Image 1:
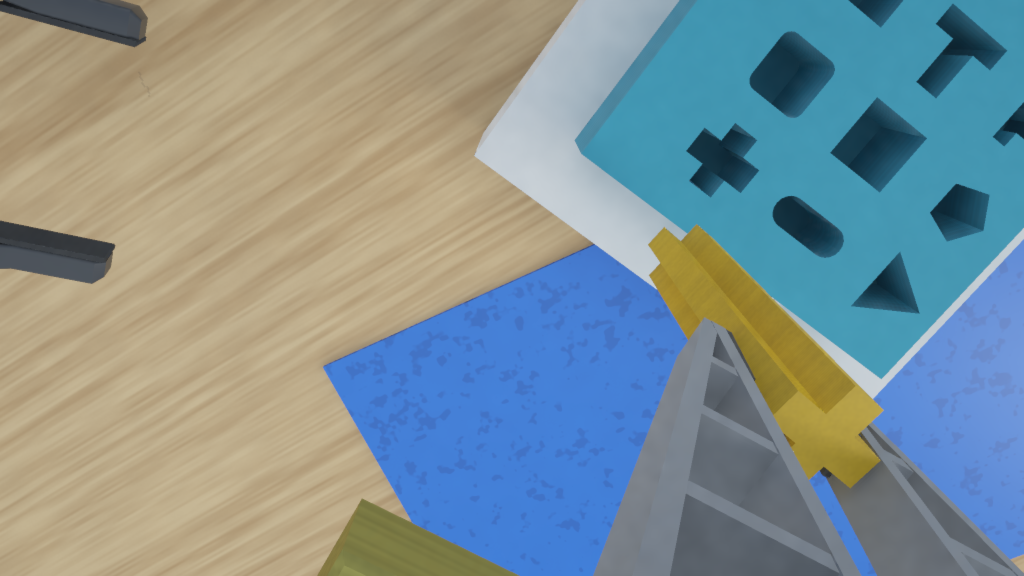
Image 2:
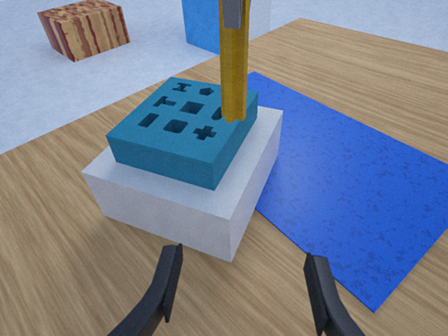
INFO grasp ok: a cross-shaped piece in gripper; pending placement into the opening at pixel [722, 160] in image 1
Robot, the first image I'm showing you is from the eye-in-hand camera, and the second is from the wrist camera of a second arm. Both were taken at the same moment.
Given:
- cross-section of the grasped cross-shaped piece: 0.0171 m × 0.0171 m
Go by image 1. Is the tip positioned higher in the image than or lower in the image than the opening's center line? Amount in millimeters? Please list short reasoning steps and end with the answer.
Tip at (681, 257), opening at (722, 160)
Gap along the axis ≈ 20.2 mm
Pushed straight in, it lands at (667, 238)
Its miss has a component of 77.9 px toward the bottom of the picture
Scale that way ≈ 3.71 px/mm
Offset = 77.9 / 3.71 = 21.0 mm
Answer: lower, 21.0 mm
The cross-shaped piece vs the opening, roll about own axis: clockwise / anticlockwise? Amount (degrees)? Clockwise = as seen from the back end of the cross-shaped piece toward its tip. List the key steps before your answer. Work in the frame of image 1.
Across its tip, its midline runs from (657, 282) to (705, 231)
Matched to the opening, that would run from (659, 283) to (703, 229)
So it's rolled about 4° clockwise
Answer: clockwise, 4 deg
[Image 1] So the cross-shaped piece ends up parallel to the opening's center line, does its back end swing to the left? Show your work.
Tip at (681, 257)
50 mm back along its center line: (738, 330)
If it were straight, that would be at (729, 323)
The difference has a component of 10.1 px to the right
At about 5.28 px/mm, that's 10.1 / 5.28 = 1.9 mm
Its back end leans asin(1.9 / 50) = 2° that way, so its tip points to the left
Answer: yes
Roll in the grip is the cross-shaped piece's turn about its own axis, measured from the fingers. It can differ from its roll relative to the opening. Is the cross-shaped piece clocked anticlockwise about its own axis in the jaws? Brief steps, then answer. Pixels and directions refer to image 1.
Across its tip, its midline runs from (657, 282) to (705, 231)
Square in the fingers, that would run from (662, 286) to (699, 227)
So it's rolled about 11° clockwise
Answer: no
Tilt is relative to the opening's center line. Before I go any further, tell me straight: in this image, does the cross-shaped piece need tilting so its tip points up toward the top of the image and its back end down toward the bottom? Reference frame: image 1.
No
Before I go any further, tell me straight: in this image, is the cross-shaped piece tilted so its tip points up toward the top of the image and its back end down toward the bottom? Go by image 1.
Yes
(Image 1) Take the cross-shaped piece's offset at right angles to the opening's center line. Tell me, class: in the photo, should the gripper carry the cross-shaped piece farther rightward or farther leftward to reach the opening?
It should carry it farther rightward.
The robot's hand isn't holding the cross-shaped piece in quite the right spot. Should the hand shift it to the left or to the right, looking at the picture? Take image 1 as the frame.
It should shift it to the right.
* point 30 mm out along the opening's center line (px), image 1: (753, 179)
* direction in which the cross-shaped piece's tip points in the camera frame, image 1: [-0.03, -0.32, 0.95]
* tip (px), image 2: (233, 116)
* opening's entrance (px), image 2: (204, 132)
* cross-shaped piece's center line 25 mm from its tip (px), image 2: (233, 84)
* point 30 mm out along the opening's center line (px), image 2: (201, 100)
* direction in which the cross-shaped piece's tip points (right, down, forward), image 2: [0.03, 0.75, 0.66]
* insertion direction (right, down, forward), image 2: [0.05, 0.72, 0.70]
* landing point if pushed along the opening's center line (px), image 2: (234, 138)
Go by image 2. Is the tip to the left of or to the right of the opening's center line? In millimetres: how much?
right, 23.1 mm
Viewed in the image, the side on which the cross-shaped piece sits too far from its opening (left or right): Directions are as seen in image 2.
Right
